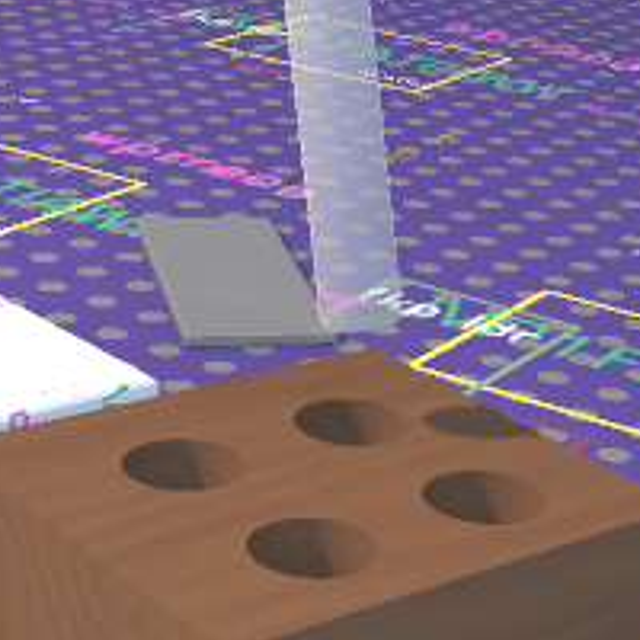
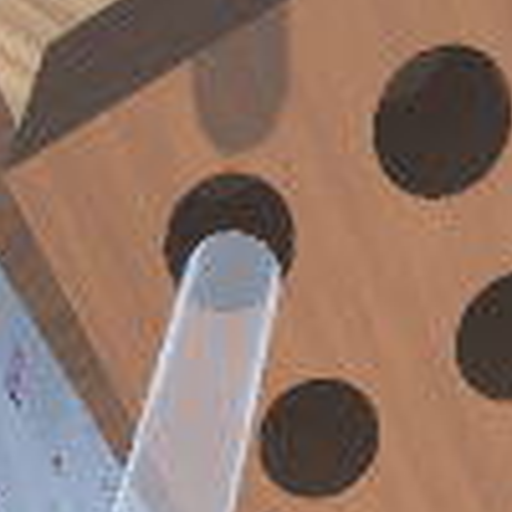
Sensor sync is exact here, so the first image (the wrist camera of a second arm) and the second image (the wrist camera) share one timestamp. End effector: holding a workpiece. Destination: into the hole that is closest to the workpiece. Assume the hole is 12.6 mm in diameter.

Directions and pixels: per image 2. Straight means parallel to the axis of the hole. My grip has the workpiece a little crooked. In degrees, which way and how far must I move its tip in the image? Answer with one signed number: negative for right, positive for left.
7.7°

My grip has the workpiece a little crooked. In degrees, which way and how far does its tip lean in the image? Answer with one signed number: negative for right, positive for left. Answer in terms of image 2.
-7.7°

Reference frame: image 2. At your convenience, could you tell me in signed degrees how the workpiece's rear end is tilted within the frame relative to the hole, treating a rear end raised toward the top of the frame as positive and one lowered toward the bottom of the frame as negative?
-8.7°

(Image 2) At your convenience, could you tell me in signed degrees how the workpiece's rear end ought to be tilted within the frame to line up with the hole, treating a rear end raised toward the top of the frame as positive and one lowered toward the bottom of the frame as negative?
+8.7°
